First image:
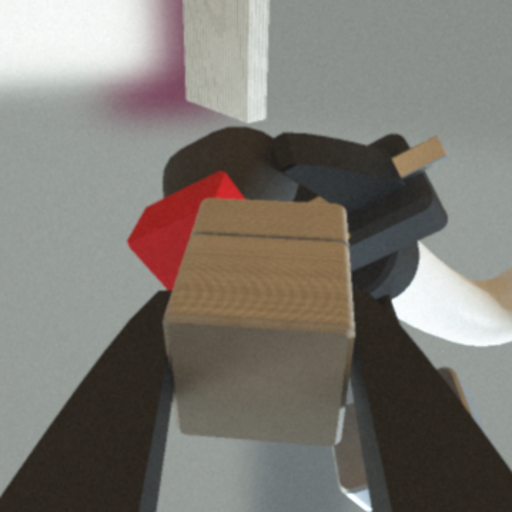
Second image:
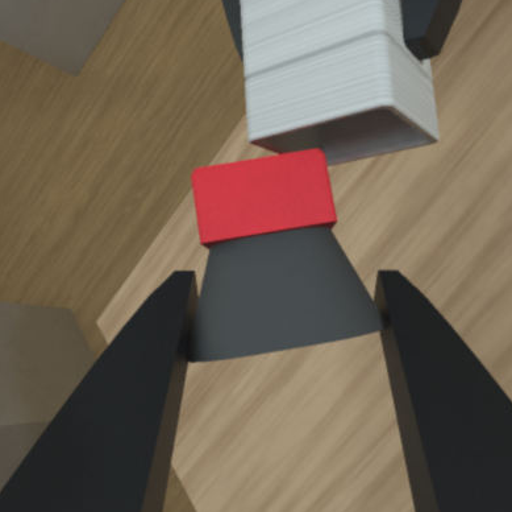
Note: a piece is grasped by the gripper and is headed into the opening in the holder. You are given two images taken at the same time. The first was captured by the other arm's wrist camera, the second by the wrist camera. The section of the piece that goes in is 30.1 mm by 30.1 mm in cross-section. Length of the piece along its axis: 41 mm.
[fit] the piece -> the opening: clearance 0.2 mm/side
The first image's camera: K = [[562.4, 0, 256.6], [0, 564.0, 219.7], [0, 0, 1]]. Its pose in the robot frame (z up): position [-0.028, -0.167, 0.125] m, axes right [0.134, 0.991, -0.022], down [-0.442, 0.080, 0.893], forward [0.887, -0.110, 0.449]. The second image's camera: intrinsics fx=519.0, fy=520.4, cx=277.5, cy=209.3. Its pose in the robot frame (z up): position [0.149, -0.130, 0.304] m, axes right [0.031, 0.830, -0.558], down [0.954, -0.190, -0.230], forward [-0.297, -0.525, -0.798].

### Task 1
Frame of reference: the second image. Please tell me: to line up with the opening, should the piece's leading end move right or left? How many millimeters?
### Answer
21.8 mm right

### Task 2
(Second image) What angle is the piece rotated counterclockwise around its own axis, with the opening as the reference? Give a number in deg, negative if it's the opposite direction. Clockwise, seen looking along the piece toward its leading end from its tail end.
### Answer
-32.7

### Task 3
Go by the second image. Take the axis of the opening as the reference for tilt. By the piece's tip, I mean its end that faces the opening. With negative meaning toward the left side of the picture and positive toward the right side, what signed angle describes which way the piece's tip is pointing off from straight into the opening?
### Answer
-5.8°

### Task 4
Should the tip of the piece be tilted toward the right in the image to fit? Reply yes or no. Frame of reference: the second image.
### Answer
yes

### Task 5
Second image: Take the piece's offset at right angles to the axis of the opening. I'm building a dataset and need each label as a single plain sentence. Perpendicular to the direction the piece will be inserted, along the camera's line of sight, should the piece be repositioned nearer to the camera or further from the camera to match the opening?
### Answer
It should be repositioned nearer to the camera.

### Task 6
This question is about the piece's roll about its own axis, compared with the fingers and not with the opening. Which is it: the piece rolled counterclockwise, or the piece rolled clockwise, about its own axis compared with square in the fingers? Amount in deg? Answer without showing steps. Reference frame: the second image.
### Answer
0.0°

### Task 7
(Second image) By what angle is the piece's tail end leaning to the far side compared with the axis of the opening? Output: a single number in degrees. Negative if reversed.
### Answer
0.5
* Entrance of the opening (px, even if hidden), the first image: (271, 258)
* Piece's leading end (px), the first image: (196, 264)
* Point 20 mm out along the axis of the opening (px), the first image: (276, 216)
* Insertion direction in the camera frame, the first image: [-0.09, 0.55, -0.83]
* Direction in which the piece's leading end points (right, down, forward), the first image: [-0.17, 0.59, -0.79]
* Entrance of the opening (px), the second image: (347, 142)
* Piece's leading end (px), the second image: (259, 173)
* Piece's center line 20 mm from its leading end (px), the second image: (272, 253)
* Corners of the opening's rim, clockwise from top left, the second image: (258, 142), (383, 109), (429, 142), (321, 165)
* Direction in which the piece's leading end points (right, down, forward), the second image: [-0.16, -0.97, 0.17]
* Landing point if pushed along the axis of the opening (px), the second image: (258, 154)
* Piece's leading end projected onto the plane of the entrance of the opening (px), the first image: (193, 275)

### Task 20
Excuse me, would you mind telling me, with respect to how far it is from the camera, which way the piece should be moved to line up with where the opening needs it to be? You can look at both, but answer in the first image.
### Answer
Nearer the camera

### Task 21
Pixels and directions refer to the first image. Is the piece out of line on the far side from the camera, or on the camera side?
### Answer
On the far side from the camera, 10.9 mm.
